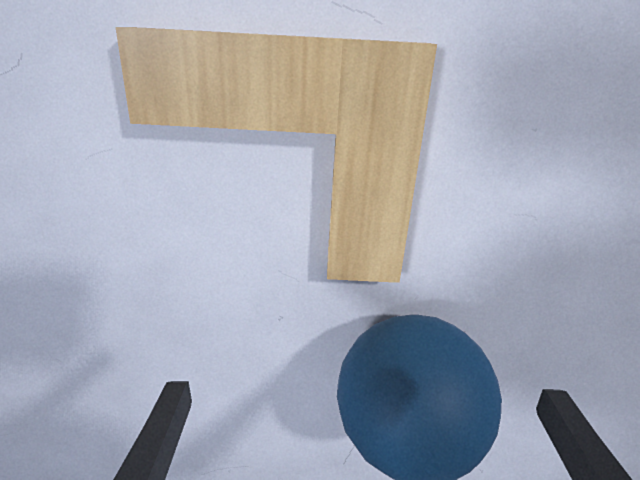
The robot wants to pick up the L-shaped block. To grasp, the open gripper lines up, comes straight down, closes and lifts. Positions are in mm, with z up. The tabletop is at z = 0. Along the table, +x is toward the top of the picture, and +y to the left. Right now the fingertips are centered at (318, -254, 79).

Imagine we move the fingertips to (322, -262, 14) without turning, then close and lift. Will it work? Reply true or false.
false

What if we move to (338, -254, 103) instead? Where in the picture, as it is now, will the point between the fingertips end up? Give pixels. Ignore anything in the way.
(382, 425)
